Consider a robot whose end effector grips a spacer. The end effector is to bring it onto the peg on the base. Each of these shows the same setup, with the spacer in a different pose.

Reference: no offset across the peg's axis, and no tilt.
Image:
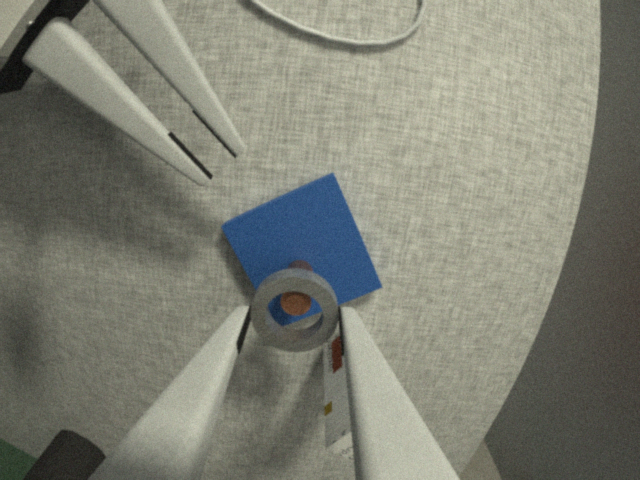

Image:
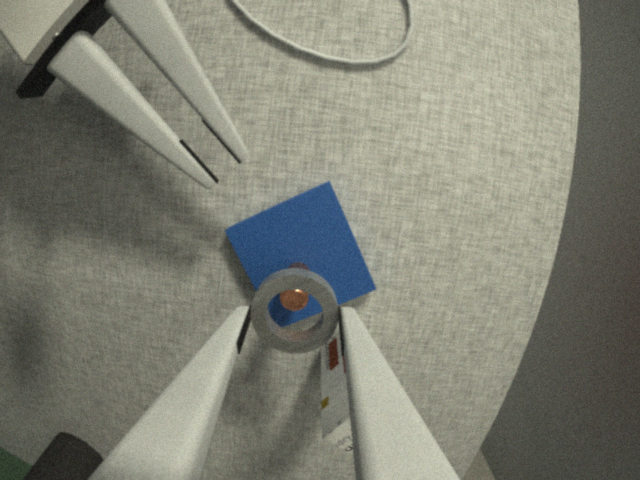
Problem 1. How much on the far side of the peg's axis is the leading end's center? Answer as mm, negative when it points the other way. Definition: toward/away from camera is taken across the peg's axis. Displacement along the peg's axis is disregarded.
-1.9

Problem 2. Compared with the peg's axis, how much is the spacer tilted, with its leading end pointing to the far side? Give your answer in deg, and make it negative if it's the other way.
0

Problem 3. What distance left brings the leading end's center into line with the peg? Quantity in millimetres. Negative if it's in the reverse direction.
1.2

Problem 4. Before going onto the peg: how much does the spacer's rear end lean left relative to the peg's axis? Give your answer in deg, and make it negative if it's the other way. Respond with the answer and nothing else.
0
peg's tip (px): (293, 299)

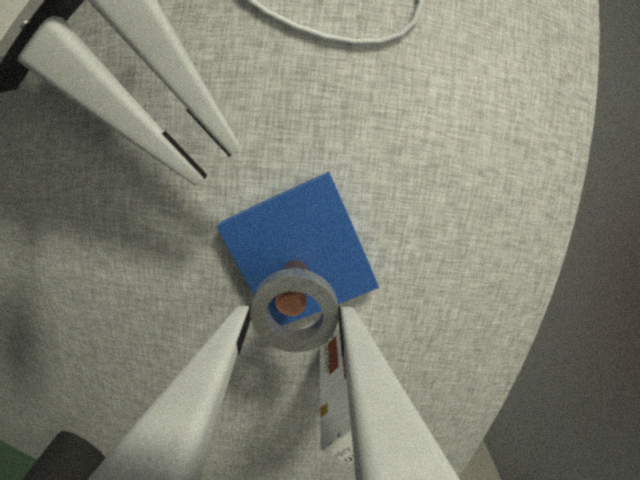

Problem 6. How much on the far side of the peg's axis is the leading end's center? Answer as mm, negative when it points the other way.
0.4

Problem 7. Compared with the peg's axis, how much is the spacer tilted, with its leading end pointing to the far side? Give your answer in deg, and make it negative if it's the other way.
0

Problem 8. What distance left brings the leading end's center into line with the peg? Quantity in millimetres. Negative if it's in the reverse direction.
2.2

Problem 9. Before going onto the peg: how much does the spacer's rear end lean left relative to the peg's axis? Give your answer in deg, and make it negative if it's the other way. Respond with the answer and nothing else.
0
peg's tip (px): (290, 304)

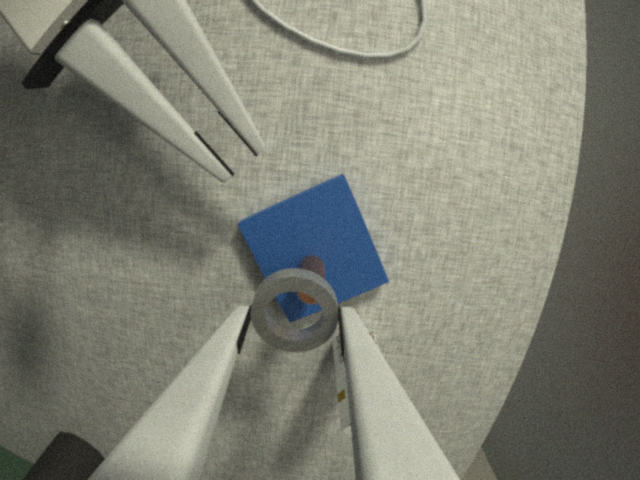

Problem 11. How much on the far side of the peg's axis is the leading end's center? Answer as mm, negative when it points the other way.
1.2

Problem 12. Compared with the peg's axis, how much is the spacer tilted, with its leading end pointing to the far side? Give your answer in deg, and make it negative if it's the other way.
-3

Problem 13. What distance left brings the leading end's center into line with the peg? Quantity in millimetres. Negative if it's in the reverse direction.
-6.9

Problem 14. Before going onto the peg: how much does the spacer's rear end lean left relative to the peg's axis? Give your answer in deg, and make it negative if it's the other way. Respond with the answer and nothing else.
1
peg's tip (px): (311, 293)

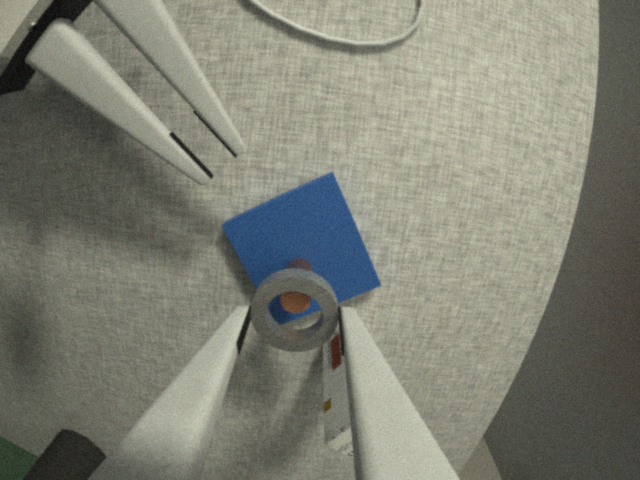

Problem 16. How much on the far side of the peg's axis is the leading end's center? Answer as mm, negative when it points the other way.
-0.1

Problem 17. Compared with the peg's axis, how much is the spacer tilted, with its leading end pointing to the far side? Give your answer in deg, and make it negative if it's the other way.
0

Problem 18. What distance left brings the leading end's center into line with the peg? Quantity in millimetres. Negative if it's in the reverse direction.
0.4

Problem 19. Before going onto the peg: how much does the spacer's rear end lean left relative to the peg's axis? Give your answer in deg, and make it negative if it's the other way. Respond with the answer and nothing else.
0
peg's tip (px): (295, 302)

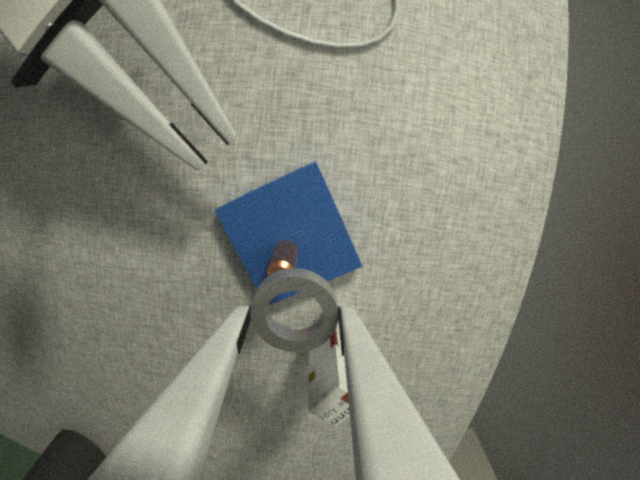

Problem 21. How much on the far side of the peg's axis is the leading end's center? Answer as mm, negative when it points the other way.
4.1

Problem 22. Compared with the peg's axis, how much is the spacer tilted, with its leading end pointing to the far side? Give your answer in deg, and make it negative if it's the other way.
-1

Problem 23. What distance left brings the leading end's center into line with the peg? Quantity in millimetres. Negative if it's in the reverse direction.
9.2

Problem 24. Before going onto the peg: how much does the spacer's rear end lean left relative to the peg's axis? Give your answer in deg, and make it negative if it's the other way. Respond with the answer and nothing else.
1
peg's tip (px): (280, 275)

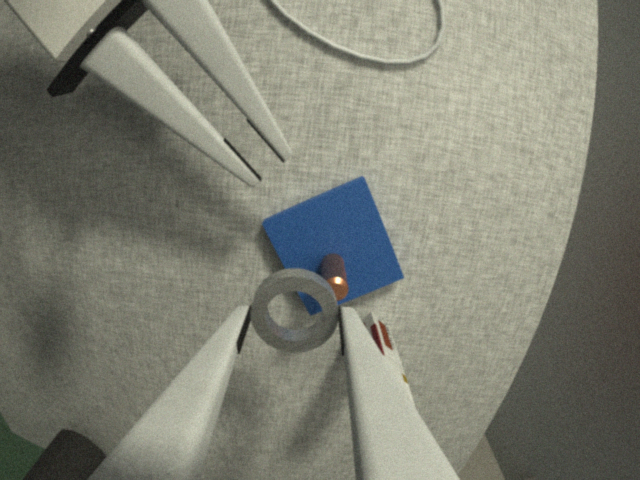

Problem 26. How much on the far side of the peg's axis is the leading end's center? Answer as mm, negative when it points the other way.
-4.4

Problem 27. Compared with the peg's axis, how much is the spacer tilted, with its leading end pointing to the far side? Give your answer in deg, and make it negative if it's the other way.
1

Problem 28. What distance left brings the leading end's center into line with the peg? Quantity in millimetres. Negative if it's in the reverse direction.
-18.7

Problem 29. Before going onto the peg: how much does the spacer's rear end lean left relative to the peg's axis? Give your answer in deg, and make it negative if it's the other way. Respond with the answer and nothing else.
-2
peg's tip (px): (335, 291)
